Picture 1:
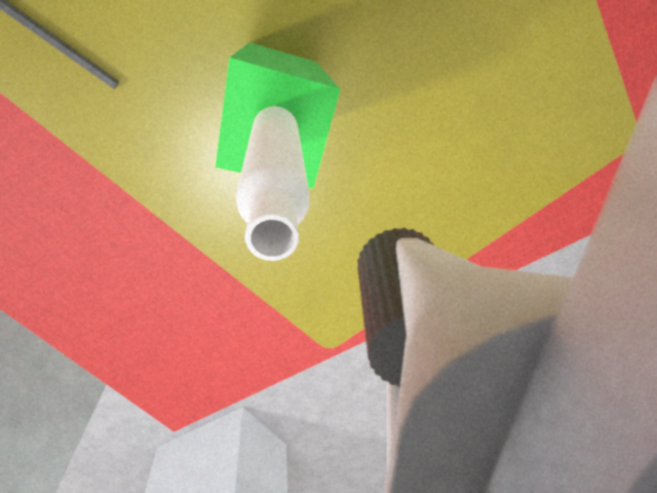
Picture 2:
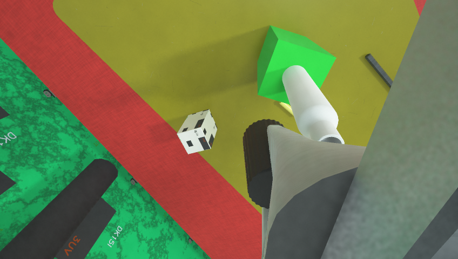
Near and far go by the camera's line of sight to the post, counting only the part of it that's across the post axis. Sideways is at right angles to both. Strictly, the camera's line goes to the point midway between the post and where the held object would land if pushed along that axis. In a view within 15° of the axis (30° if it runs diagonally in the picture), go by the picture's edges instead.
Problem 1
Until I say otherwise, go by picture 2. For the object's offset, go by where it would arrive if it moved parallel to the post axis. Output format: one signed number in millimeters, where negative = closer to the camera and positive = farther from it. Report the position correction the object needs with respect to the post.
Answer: 15

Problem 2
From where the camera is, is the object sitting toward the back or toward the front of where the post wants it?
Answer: front

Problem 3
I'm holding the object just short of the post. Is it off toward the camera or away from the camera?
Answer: It's off toward the camera.

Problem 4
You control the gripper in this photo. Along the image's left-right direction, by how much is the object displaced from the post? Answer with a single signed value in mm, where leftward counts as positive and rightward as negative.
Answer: +23 mm

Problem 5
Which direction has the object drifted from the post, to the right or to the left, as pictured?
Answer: It has drifted to the left.

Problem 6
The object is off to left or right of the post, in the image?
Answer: Left

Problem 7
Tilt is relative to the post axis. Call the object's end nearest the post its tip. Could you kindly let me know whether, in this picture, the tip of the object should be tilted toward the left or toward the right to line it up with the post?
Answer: The tip should be tilted toward the right.

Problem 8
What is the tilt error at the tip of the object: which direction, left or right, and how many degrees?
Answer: Left, 6°

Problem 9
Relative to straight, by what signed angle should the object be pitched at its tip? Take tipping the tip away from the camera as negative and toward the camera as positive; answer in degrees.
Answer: -3°

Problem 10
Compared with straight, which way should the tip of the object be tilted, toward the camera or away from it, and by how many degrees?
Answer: Away from the camera, 3°
